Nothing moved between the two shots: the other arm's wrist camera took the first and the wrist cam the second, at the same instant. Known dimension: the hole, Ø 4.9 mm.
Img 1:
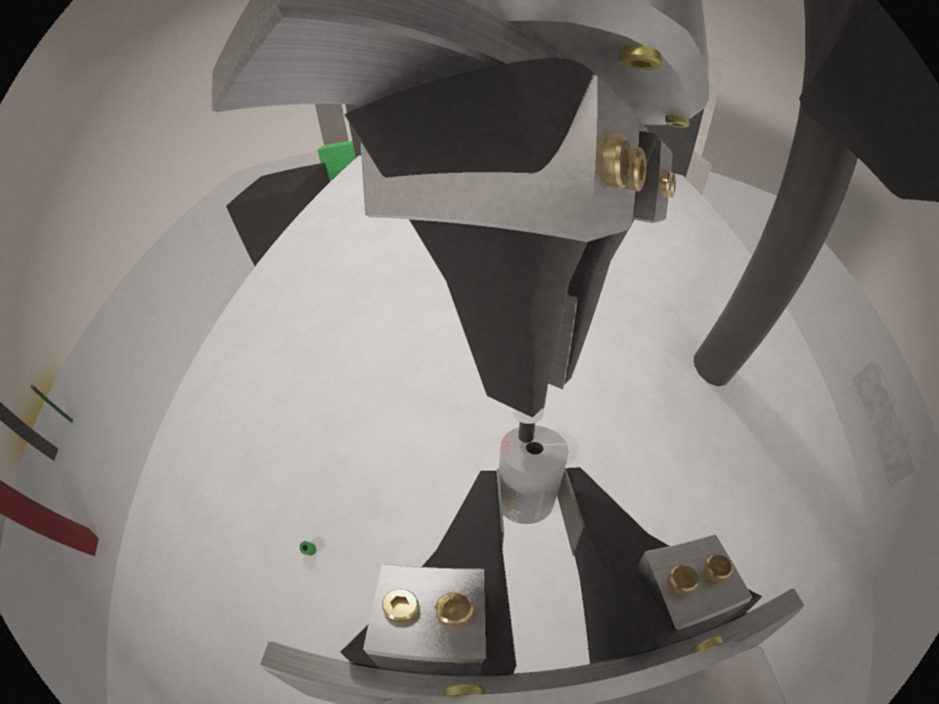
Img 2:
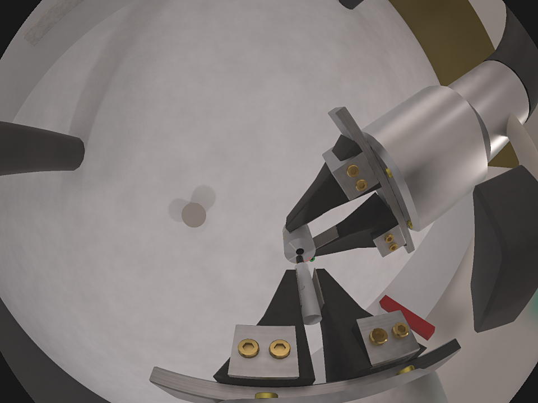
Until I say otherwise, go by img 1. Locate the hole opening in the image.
[534, 448]
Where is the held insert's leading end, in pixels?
[526, 437]
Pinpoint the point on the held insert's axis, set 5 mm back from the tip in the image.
[527, 423]
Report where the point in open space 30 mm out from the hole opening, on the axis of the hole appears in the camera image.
[549, 348]
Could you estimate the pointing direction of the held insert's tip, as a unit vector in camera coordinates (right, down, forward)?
[0.04, 0.86, 0.51]
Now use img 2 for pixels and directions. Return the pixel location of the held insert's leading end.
[299, 257]
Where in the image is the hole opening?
[300, 251]
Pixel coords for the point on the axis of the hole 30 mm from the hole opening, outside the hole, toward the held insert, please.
[307, 289]
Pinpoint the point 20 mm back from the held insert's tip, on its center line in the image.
[304, 282]
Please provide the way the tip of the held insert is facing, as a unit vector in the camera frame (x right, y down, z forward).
[-0.02, -0.41, 0.91]
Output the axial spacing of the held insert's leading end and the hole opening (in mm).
1.8 mm
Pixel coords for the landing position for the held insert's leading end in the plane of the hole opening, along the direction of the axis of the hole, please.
[299, 255]
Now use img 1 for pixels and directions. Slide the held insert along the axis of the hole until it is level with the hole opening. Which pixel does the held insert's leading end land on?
[525, 442]
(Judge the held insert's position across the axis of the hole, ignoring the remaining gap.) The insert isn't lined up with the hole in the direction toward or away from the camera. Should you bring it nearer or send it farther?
Nearer
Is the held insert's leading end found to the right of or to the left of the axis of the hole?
left
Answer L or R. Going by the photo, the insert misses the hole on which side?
L
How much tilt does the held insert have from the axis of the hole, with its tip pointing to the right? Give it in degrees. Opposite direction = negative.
2
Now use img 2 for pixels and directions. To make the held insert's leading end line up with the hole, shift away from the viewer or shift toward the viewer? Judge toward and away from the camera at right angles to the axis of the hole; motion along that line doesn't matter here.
toward
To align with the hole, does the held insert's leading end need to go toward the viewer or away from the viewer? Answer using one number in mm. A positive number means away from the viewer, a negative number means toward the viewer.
-3.0
